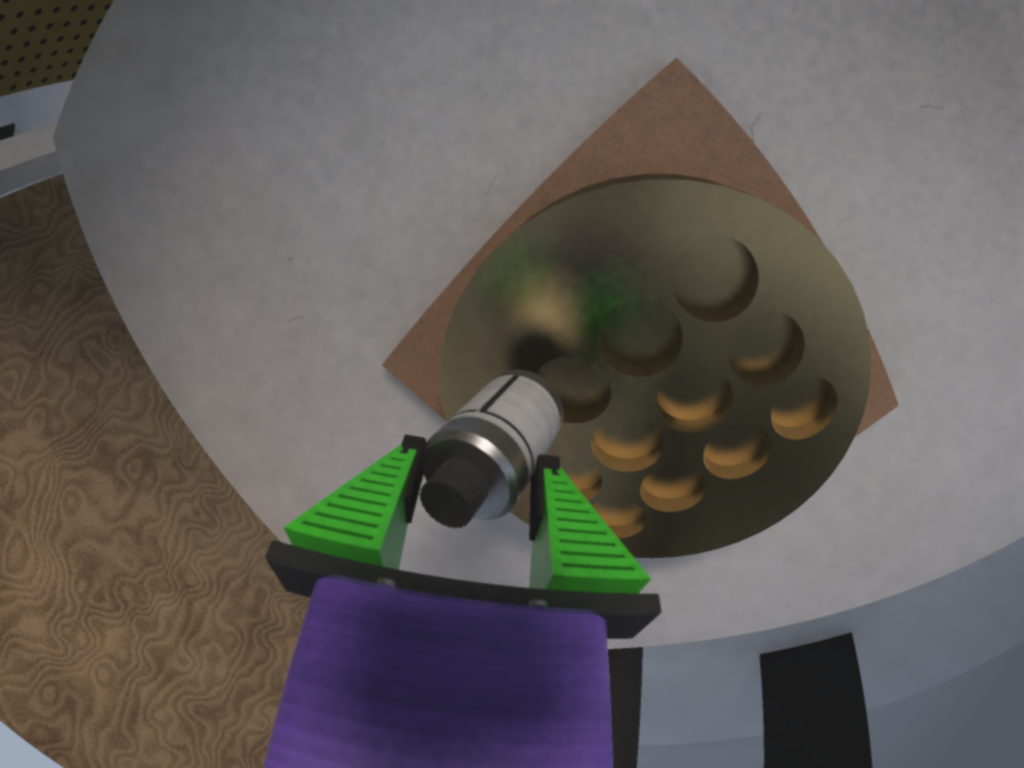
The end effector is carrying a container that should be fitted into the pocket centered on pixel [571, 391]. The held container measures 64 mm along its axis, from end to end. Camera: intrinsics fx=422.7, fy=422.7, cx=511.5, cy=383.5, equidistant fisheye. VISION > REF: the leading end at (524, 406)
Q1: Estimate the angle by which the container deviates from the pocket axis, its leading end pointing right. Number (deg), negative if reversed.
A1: +10
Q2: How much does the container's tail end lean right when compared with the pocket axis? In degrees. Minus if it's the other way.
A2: -10
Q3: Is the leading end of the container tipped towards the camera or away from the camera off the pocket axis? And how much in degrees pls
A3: away, 6°
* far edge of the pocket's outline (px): (562, 421)
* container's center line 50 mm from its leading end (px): (466, 478)
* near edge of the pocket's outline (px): (582, 358)
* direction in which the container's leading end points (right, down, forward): [0.37, -0.38, 0.85]
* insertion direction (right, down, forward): [0.23, -0.52, 0.82]
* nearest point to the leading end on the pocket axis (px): (567, 415)
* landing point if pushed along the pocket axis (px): (533, 383)
